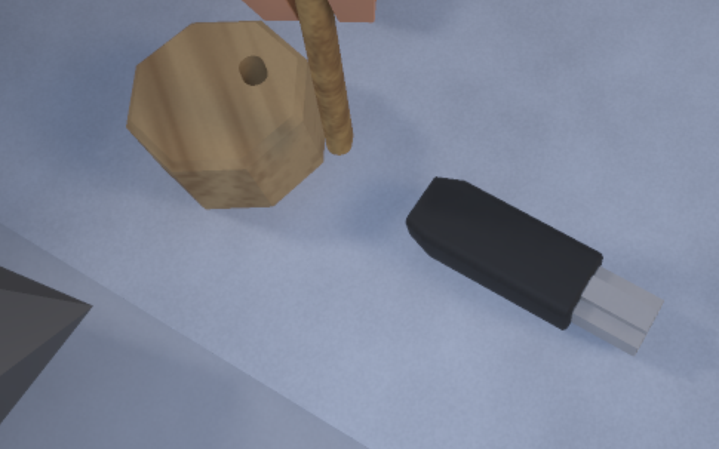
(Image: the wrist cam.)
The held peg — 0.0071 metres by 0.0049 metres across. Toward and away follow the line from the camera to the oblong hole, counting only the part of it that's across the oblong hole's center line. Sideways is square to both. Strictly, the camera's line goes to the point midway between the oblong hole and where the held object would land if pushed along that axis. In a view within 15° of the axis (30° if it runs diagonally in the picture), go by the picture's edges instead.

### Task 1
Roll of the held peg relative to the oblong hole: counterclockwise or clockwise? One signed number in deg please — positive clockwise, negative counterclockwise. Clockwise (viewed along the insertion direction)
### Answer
26.3
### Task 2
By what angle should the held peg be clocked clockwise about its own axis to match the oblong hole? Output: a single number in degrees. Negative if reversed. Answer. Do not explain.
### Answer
-26.3
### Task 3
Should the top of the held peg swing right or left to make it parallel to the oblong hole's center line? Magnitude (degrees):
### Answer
left, 7.1°
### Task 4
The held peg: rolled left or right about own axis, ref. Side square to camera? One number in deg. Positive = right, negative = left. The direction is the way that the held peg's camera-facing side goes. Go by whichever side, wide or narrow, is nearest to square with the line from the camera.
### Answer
-15.8
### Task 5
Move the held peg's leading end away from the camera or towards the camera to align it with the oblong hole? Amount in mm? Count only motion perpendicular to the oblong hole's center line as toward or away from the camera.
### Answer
away, 26.6 mm
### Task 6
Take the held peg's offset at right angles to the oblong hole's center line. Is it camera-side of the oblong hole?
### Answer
Yes.
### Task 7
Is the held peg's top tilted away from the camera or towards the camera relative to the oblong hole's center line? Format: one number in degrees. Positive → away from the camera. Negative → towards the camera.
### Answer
0.7
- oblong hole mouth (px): (253, 70)
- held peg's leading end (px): (340, 139)
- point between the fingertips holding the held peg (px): (322, 5)
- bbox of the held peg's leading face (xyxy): [326, 124, 353, 155]
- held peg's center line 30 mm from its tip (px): (321, 40)
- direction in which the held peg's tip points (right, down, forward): [-0.10, 0.44, 0.89]
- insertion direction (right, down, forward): [0.00, 0.38, 0.93]
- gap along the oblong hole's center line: 4.4 mm
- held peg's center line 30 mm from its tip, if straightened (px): (301, 50)
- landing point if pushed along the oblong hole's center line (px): (344, 150)
